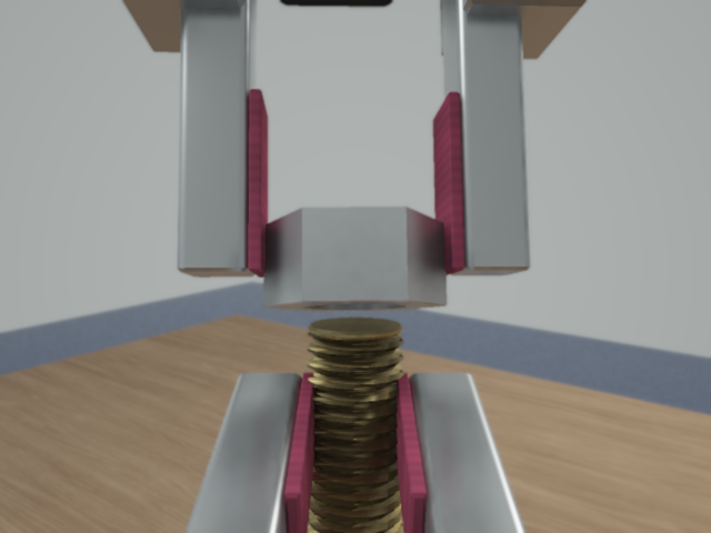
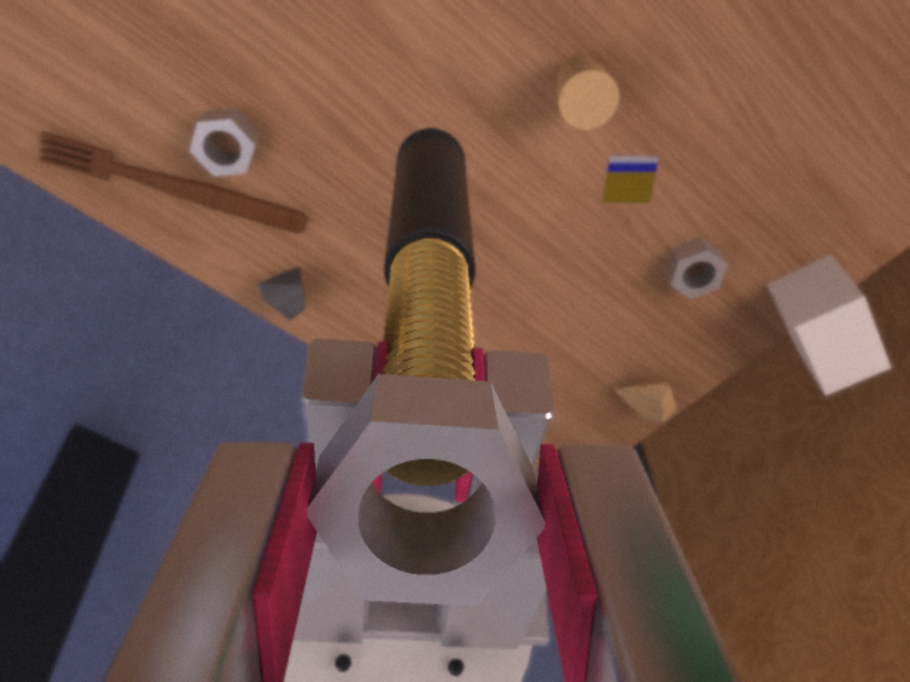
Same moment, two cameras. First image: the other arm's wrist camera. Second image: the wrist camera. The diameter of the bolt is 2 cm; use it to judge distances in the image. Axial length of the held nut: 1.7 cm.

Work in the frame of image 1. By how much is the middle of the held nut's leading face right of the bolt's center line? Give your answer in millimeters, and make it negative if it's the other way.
0.0

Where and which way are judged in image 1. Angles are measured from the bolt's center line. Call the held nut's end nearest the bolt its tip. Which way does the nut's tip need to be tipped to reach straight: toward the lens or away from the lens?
Away from the lens, by 11°.

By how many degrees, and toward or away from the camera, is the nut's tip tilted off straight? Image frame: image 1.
11 degrees, toward the camera.
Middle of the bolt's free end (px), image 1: (355, 323)
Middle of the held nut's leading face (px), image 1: (355, 307)
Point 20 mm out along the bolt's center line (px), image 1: (355, 224)
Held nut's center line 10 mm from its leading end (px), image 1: (354, 258)
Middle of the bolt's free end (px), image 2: (427, 448)
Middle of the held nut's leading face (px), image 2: (427, 461)
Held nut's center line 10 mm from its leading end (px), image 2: (427, 493)
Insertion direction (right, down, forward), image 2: [-0.02, -0.54, 0.84]
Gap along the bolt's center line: 3.4 mm
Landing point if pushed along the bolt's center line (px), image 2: (427, 448)
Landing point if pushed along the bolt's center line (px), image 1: (355, 324)

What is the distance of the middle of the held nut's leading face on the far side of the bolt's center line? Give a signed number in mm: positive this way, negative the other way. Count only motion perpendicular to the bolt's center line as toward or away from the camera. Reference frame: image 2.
0.0
